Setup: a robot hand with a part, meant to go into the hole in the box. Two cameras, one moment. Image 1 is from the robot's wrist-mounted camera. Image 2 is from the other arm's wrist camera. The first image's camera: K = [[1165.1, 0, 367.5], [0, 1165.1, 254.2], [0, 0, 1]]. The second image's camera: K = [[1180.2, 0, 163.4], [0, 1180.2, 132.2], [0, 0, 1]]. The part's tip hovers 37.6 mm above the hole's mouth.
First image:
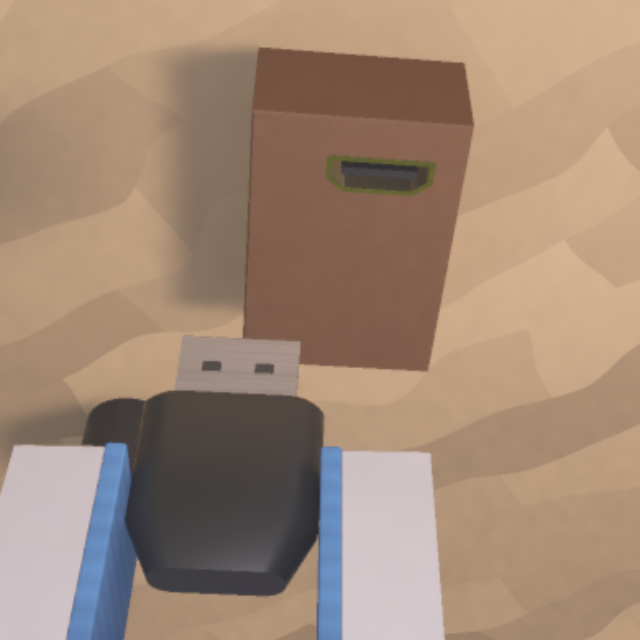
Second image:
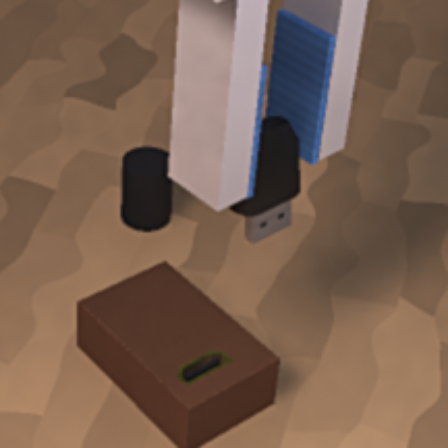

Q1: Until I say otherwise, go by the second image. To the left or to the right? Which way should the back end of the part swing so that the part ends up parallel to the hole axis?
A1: Right
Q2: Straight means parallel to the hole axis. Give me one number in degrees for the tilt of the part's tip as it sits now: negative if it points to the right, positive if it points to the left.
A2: -7°
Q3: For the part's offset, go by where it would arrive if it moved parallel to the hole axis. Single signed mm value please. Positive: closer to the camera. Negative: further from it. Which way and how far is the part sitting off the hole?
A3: -12.0
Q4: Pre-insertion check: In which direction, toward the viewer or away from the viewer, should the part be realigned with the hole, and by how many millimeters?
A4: Toward the viewer, 12.0 mm
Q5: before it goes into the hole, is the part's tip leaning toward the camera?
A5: yes
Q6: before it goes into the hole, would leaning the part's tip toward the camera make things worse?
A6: yes
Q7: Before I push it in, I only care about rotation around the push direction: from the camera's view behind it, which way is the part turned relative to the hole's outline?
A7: Counterclockwise
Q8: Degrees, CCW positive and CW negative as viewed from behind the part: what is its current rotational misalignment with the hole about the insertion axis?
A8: 3°
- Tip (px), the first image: (242, 347)
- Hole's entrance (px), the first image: (379, 176)
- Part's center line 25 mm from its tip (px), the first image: (220, 541)
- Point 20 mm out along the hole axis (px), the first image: (383, 265)
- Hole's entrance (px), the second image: (202, 366)
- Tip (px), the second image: (266, 232)
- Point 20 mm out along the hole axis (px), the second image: (207, 309)
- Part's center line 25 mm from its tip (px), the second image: (263, 143)
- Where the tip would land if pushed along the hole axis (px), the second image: (253, 340)
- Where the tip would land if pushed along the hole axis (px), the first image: (259, 164)
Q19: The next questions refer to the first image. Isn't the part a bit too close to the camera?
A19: Yes
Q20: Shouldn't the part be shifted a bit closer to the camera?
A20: No
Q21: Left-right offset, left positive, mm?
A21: 17.6 mm
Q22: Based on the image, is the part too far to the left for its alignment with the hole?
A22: Yes
